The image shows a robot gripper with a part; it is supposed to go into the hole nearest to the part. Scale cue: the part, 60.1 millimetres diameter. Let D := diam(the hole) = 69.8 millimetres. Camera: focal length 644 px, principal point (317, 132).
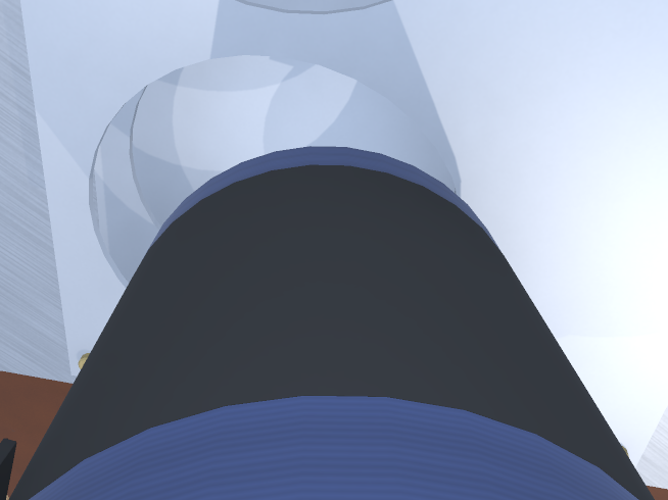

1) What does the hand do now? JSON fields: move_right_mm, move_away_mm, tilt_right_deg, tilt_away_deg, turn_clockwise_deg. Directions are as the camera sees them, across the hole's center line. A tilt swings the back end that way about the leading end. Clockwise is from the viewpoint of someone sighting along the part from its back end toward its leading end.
{"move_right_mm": -12.5, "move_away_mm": -1.0, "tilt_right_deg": -5, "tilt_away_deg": 13, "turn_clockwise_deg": 0}
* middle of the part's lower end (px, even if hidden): (322, 319)
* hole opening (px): (270, 232)
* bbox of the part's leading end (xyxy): [150, 155, 495, 460]
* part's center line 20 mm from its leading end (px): (324, 402)
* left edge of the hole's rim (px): (89, 186)
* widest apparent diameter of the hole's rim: 380 px
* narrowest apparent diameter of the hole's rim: 303 px
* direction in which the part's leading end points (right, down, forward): [0.00, -0.27, 0.96]
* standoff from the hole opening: 17.0 mm
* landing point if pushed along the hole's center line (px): (334, 253)
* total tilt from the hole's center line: 14.3°
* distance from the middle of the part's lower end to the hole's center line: 12.5 mm
